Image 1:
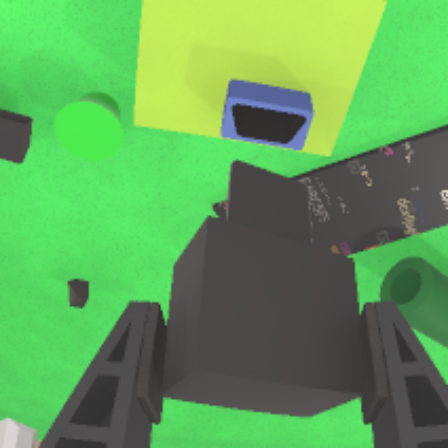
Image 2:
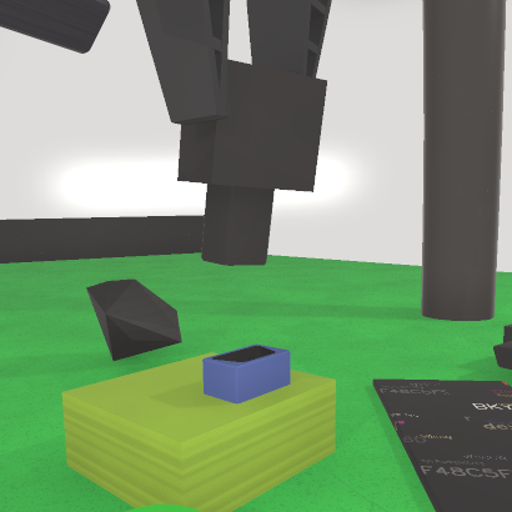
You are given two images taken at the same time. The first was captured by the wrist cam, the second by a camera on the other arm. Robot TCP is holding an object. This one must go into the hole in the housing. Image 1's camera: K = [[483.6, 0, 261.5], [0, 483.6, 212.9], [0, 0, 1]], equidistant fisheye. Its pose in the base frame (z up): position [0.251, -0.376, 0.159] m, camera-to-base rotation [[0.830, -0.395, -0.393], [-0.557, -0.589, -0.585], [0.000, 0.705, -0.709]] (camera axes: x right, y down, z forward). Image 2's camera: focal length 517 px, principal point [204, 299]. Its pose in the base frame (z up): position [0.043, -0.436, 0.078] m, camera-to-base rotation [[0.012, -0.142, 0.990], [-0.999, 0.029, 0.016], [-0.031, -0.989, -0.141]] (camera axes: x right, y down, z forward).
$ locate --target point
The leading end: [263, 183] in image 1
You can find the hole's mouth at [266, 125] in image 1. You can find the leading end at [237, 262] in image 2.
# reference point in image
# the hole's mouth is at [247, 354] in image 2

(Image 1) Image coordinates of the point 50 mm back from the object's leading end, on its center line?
[261, 374]

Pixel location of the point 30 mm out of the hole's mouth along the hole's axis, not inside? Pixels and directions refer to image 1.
[267, 191]

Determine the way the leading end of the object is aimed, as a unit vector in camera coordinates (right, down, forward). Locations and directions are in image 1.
[0.01, -0.80, 0.60]

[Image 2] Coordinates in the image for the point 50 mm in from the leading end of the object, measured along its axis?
[254, 93]

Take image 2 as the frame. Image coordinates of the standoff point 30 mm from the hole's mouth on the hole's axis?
[245, 260]

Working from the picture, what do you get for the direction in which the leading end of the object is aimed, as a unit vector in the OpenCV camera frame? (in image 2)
[-0.08, 0.97, 0.23]

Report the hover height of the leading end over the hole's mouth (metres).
0.0295 m

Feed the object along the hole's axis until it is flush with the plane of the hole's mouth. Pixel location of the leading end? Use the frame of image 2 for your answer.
[239, 354]

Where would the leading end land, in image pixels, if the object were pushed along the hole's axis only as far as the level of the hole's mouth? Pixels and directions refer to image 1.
[263, 119]

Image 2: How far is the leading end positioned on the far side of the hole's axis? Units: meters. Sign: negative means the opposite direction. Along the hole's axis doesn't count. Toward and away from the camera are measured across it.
0.0003

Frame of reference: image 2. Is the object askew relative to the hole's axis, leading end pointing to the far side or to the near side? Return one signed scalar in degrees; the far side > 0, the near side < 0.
5

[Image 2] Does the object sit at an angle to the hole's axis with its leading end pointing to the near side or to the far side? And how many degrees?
Far side, 5°

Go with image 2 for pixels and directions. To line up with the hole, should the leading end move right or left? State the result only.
Right

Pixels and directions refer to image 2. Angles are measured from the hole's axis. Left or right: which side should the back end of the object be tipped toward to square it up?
Left

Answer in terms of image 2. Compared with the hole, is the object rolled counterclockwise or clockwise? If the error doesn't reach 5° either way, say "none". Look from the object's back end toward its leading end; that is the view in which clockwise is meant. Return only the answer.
Clockwise

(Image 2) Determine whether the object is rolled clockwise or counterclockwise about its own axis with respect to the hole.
Clockwise

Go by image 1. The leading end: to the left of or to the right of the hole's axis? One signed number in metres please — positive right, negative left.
-0.0009
